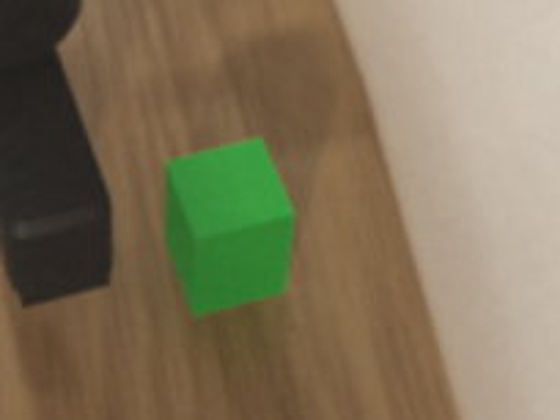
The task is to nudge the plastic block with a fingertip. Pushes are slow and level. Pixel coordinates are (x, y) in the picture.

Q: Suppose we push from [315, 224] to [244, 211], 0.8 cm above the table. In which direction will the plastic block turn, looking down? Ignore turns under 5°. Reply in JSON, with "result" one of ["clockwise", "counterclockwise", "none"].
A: {"result": "counterclockwise"}

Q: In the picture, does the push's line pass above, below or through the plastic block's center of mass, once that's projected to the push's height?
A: Above it

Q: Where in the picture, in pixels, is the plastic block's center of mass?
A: [226, 228]
